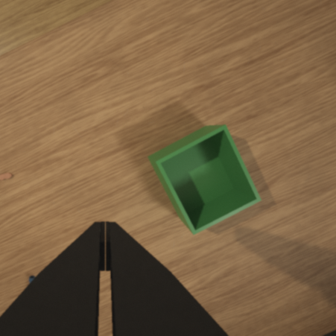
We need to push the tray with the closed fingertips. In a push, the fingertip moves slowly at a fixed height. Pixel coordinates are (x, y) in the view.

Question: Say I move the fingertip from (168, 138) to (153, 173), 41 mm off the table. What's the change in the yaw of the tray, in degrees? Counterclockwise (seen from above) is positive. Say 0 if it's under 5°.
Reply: 22
